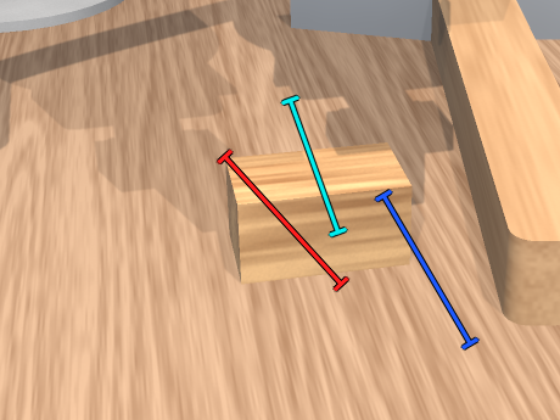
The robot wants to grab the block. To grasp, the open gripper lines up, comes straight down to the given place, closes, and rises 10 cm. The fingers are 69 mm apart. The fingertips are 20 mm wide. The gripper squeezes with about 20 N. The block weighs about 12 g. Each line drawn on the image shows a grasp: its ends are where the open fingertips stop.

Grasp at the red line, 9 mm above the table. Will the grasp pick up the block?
Yes.
